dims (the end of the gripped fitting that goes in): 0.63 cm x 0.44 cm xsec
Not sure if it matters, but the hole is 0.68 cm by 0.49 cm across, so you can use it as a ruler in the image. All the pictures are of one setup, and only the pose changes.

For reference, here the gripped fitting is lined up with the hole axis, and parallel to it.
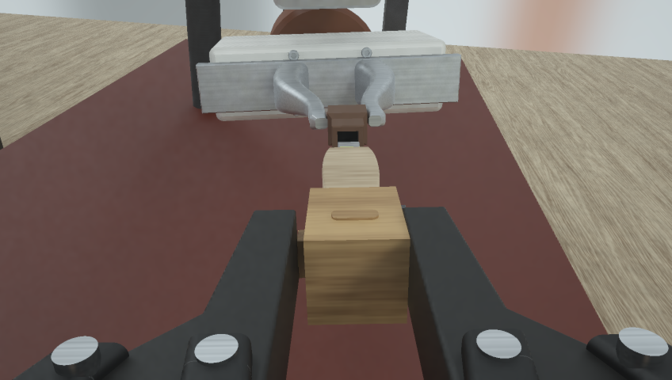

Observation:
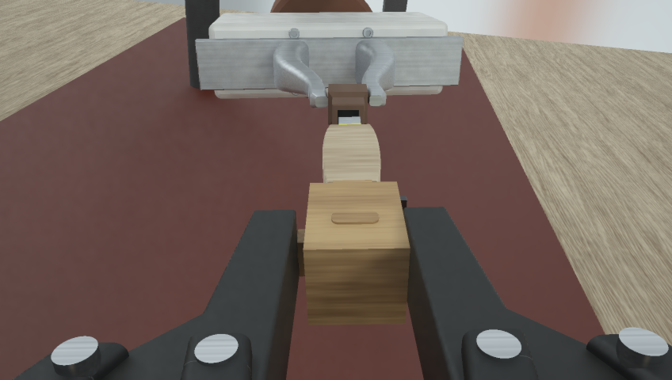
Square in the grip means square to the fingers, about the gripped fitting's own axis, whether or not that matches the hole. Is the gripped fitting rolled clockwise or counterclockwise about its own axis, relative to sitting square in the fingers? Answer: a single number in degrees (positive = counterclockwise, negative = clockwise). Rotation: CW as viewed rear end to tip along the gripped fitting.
0
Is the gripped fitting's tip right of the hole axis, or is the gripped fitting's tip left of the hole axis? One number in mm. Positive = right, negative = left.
0
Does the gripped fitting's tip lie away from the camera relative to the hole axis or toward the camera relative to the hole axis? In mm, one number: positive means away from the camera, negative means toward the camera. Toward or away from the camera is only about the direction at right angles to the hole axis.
-2
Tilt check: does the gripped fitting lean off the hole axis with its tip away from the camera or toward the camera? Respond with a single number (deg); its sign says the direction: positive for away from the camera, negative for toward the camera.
-5
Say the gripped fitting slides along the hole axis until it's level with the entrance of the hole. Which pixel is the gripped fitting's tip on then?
x=348, y=112

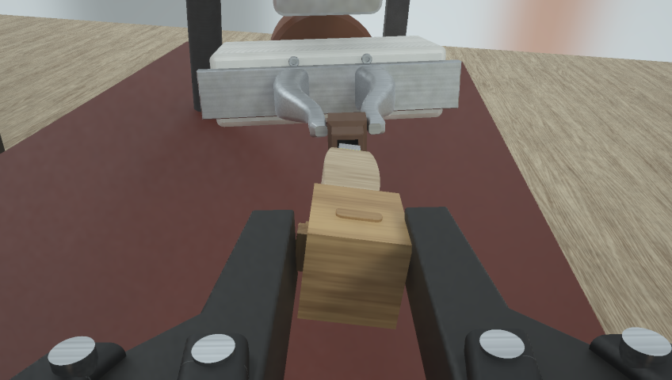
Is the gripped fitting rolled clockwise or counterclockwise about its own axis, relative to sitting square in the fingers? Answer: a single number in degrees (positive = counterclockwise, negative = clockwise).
-9
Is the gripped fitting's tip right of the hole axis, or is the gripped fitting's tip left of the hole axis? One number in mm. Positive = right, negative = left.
0
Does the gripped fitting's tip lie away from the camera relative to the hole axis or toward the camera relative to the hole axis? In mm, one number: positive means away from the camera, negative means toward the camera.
-2
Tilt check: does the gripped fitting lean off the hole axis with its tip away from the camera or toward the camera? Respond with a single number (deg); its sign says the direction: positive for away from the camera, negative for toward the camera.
1
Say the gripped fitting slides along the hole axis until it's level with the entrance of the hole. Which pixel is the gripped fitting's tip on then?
x=348, y=141
